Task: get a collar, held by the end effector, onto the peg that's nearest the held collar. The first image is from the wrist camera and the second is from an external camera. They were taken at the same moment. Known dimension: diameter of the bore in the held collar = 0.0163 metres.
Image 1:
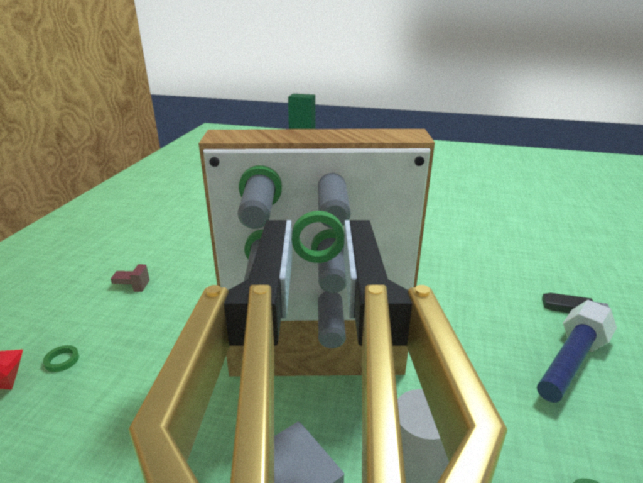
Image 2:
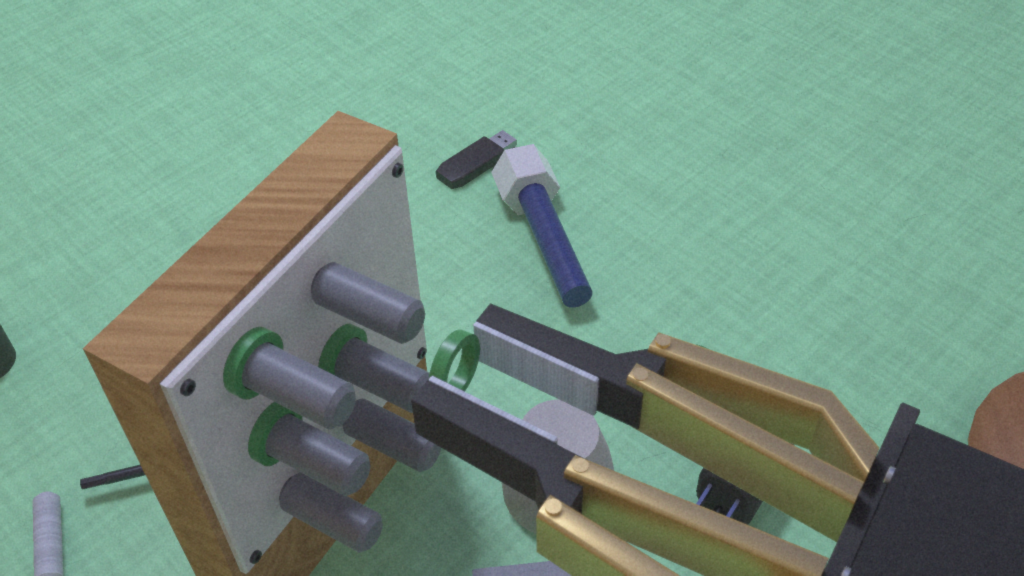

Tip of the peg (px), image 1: (334, 216)
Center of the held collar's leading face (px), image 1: (317, 234)
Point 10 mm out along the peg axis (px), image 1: (335, 226)
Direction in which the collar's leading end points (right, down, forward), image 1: [-0.03, -0.45, 0.89]
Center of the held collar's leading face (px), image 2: (448, 363)
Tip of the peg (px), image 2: (415, 324)
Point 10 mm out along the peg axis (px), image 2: (441, 336)
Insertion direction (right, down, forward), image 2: [-0.86, -0.37, 0.35]
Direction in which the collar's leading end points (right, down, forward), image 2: [-0.87, -0.32, 0.38]
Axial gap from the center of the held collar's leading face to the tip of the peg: 17.8 mm
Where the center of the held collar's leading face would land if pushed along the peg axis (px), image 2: (401, 341)
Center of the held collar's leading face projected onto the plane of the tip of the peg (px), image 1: (317, 216)
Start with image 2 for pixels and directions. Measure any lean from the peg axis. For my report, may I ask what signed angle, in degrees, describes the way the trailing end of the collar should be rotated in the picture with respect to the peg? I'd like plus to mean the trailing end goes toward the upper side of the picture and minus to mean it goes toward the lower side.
-3°
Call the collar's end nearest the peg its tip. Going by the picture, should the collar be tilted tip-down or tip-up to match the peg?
tip-up
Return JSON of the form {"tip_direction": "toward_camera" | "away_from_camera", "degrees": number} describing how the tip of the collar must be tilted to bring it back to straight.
{"tip_direction": "toward_camera", "degrees": 2}
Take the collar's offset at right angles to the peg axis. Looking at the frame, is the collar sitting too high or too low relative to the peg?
Too low
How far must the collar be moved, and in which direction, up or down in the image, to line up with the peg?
6.9 mm up
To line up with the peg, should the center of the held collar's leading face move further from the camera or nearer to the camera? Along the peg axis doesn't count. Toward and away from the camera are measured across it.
Further
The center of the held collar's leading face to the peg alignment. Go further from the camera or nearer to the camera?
Further
